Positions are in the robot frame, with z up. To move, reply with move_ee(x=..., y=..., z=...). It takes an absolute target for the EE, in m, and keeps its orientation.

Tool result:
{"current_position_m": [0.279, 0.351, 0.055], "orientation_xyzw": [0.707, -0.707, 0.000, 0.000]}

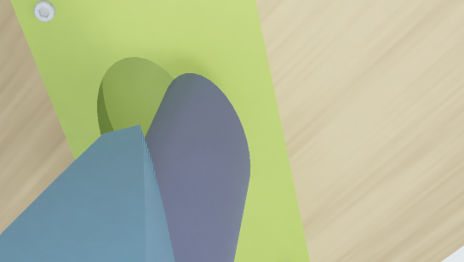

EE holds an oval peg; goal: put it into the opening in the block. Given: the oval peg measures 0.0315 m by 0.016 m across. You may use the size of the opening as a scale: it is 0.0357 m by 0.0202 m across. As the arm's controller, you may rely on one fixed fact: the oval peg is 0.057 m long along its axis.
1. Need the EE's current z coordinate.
0.055
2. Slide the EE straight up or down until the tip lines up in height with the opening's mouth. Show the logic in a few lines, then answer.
Now at [0.279, 0.351, 0.055]
Move by [0.000, 0.000, -0.010]
x: 0.279 + 0.000 = 0.279
y: 0.351 + 0.000 = 0.351
z: 0.055 - 0.010 = 0.045
Answer: move_ee(x=0.279, y=0.351, z=0.045)
